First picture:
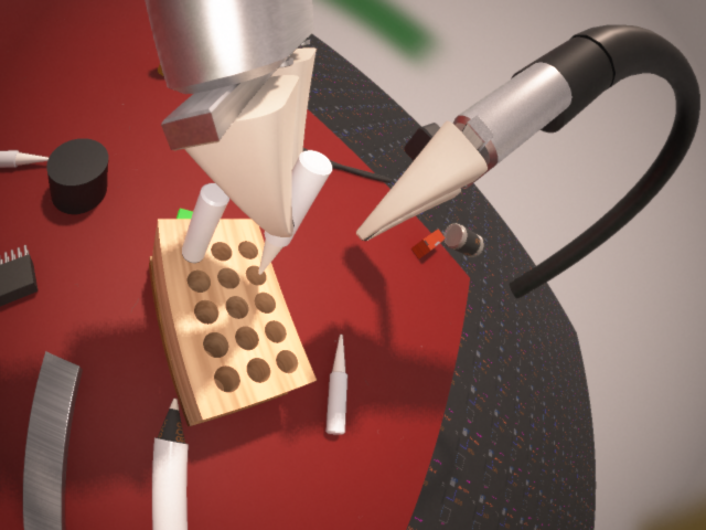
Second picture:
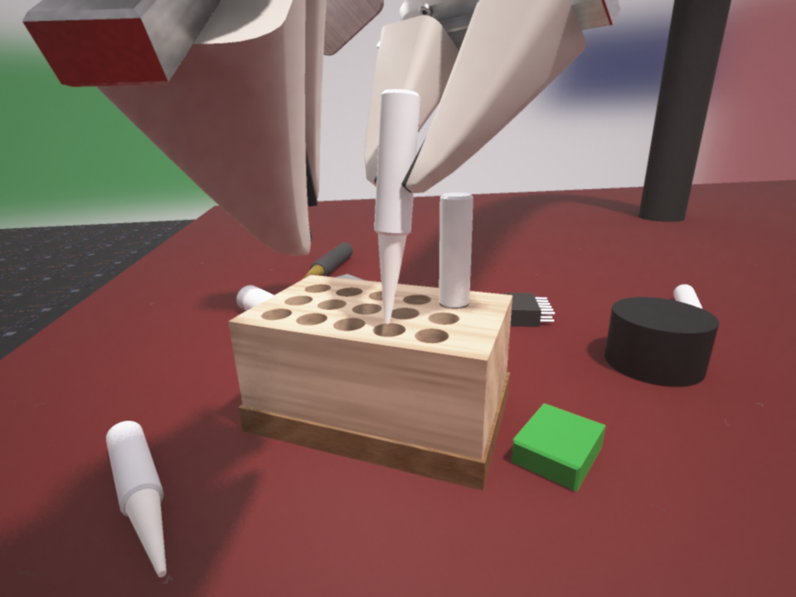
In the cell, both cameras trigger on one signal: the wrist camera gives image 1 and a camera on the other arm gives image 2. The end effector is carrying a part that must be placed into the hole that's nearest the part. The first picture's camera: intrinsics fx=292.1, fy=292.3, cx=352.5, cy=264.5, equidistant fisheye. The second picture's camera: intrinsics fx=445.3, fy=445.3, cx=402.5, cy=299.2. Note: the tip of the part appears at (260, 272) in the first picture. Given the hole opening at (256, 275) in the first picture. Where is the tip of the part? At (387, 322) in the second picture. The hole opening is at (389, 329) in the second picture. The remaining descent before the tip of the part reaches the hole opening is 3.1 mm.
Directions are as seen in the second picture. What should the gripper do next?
Tilt the part's top 5° left and 6° towards the camera, pivoting on its tip. Then slide it straight in.
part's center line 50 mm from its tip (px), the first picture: (291, 208)
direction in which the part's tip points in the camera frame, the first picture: [-0.48, 0.52, 0.70]
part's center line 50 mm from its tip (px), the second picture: (395, 176)
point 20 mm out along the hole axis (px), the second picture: (387, 276)
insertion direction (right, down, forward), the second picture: [0.02, 0.93, 0.36]
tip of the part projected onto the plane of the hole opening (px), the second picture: (387, 330)
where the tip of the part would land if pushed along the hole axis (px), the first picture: (258, 275)
